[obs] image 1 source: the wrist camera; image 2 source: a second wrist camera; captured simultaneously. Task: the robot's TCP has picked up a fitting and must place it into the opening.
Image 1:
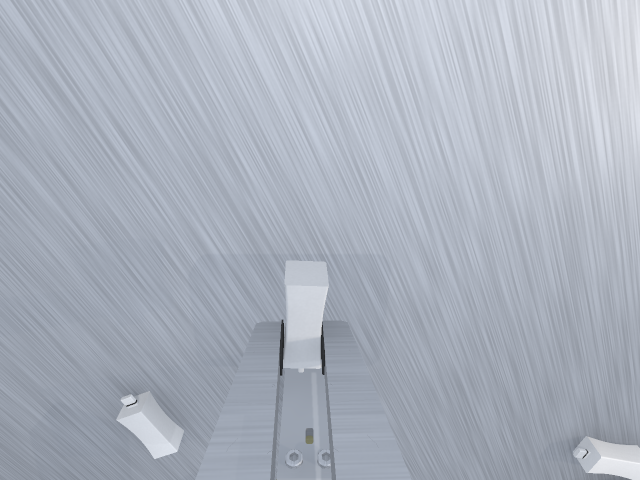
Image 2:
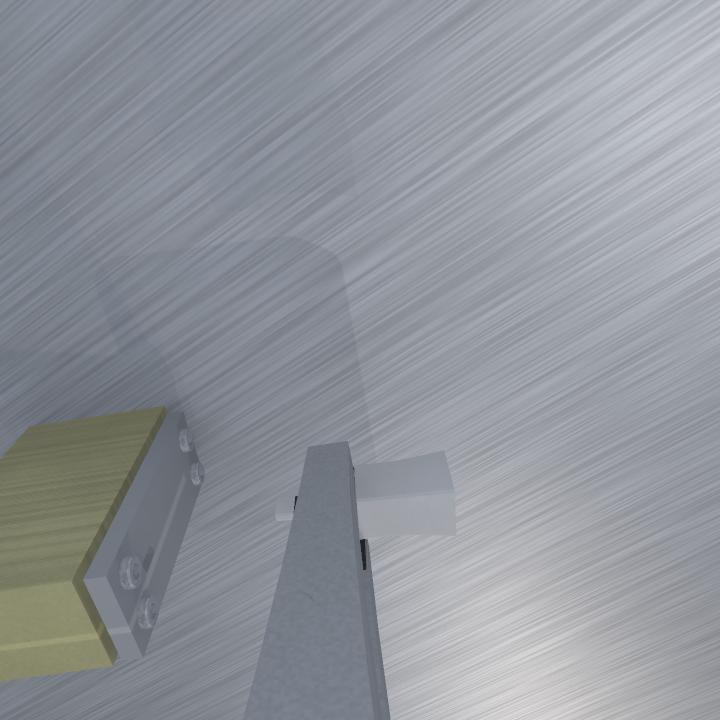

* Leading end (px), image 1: (300,366)
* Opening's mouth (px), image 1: (309,435)
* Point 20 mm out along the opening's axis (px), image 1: (309,390)
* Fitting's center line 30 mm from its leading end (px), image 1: (305,282)
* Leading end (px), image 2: (277,509)
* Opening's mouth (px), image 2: (148,557)
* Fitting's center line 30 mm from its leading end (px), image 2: (433,493)
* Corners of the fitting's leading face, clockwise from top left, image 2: (277,497), (279,504), (276,522), (275,515)
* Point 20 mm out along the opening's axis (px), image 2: (253,542)
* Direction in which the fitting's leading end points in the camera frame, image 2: [-0.99, 0.11, 0.02]
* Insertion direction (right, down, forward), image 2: [-0.99, 0.15, 0.04]
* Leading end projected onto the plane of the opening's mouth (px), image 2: (152,527)
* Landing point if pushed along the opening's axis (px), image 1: (301,421)
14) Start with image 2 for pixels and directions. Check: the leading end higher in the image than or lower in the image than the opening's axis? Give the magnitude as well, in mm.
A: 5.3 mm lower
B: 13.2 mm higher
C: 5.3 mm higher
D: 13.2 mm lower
C
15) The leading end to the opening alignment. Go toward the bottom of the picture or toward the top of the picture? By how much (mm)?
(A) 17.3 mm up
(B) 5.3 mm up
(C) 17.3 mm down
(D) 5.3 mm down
D
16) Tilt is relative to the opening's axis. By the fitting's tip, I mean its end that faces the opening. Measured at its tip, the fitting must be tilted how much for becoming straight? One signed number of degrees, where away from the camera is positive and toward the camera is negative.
+2°
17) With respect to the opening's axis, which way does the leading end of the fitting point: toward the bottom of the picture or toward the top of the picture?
Up
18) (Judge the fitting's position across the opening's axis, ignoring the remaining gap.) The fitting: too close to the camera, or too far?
Too far
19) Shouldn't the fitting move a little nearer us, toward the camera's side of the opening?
Yes
